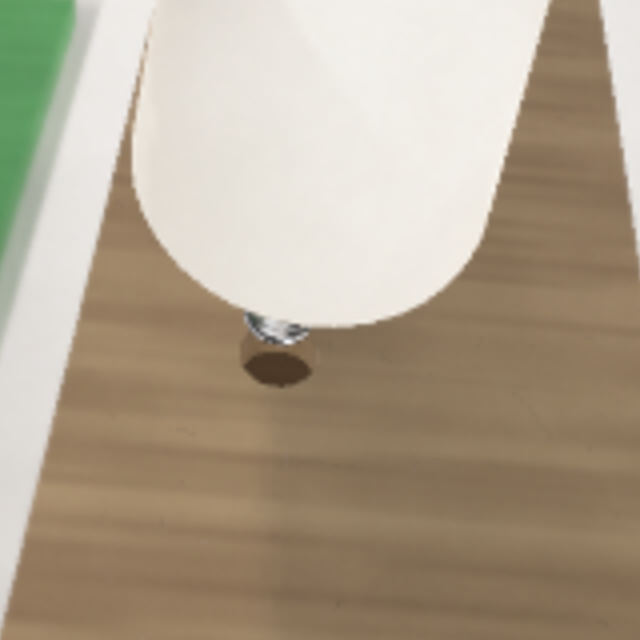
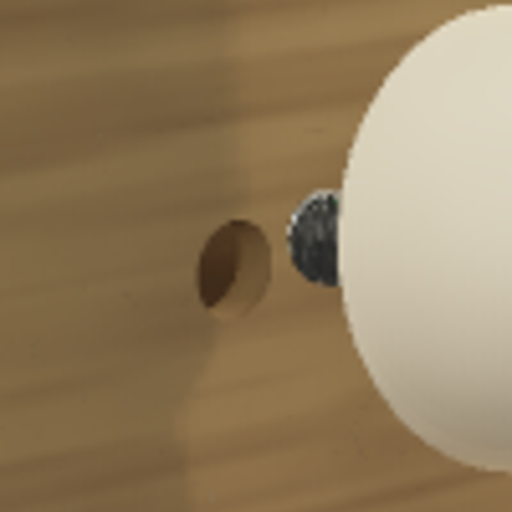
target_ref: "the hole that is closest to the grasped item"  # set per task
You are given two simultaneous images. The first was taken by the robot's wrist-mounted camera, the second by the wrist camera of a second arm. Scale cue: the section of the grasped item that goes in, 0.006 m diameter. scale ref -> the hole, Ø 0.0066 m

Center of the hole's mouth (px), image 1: [278, 354]
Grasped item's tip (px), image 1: [278, 313]
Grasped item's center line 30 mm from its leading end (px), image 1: [335, 60]
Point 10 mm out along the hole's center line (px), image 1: [287, 261]
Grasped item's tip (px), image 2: [321, 239]
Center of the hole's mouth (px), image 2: [234, 270]
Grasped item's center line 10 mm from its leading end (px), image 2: [423, 239]
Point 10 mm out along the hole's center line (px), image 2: [341, 295]
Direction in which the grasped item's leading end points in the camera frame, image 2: [-0.58, -0.08, 0.81]
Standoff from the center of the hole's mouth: 8 mm
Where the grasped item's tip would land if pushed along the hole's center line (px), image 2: [239, 221]
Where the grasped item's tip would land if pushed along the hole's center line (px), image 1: [271, 385]

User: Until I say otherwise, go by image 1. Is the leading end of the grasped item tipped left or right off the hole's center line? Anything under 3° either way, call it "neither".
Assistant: Left

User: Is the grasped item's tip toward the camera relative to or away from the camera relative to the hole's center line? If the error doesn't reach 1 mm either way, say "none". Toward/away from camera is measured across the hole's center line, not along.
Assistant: Toward

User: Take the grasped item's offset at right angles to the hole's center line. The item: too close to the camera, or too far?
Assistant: Too close

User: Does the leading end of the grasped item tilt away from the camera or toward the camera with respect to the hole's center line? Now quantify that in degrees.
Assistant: Away, 9°

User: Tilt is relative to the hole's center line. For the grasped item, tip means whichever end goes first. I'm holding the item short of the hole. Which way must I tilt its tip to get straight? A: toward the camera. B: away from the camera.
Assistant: A

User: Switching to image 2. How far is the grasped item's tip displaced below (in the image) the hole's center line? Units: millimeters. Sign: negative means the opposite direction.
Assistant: -3

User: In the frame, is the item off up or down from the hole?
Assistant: up
